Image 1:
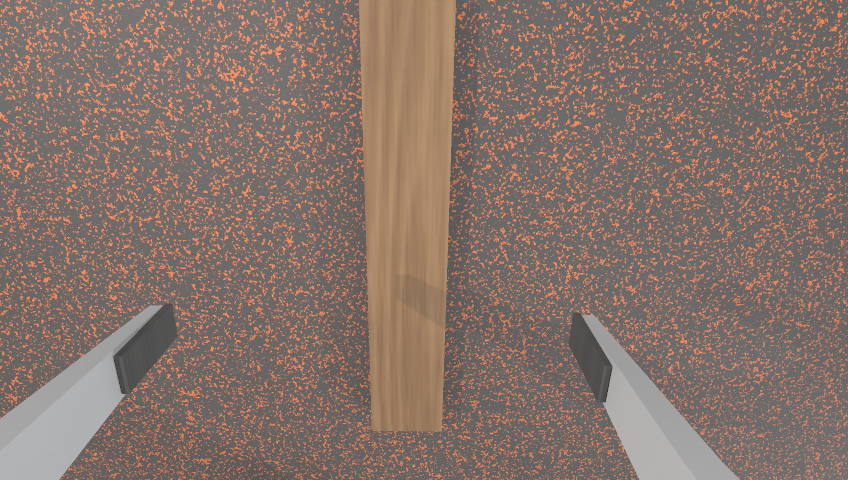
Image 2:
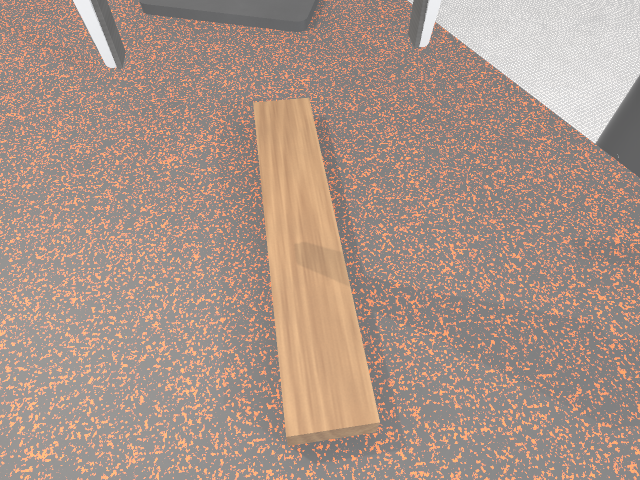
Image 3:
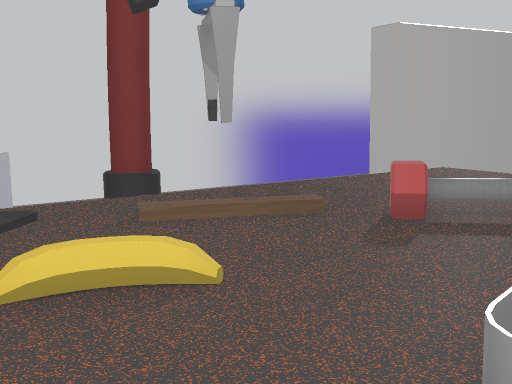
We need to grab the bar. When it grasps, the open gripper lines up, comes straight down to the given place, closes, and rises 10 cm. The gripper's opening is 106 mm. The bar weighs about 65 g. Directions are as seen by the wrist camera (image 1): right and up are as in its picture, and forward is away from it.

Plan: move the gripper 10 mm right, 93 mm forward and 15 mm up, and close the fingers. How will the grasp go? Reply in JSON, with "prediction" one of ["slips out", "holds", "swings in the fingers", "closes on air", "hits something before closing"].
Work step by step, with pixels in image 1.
Open fingertips: (299, 254) and (531, 259)
Their height above the table: 10 mm
Way in: clear.
The fingers overlap it by 5 mm from their tips.
Width at the pads: 36 mm
Once gripped, the pads press on it head-on.
Weight: about 65 g
Center of mass: (407, 242), 6 mm horizontally from the middle of where it's gripped
The pads can hold that.
Answer: {"prediction": "holds"}

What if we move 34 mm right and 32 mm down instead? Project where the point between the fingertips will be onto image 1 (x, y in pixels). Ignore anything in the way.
(500, 442)

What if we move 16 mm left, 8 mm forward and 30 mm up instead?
(321, 214)

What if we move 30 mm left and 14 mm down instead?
(261, 375)

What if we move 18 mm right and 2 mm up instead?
(442, 315)

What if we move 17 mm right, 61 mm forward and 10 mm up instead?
(433, 271)

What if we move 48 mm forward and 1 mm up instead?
(387, 299)

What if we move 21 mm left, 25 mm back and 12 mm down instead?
(265, 399)
